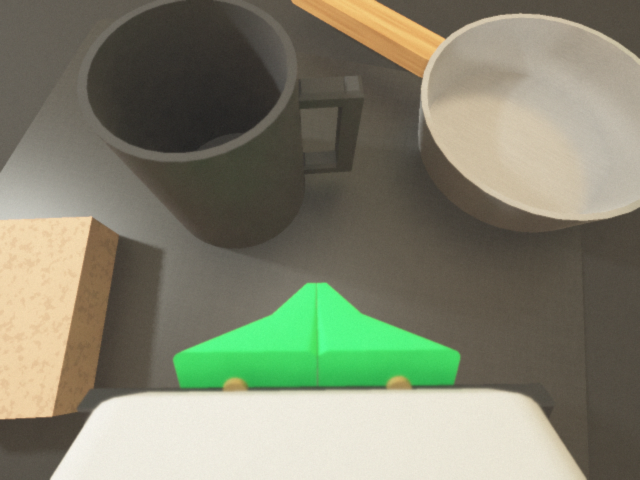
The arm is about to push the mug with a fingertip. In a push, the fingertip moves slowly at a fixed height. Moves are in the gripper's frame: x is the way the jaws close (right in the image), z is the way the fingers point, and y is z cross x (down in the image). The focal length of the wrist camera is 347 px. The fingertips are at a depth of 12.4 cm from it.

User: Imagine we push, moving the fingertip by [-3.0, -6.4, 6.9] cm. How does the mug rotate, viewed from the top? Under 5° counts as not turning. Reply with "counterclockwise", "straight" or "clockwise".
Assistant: counterclockwise

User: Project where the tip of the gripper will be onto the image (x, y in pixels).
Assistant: [249, 89]

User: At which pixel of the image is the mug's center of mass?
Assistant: [235, 149]
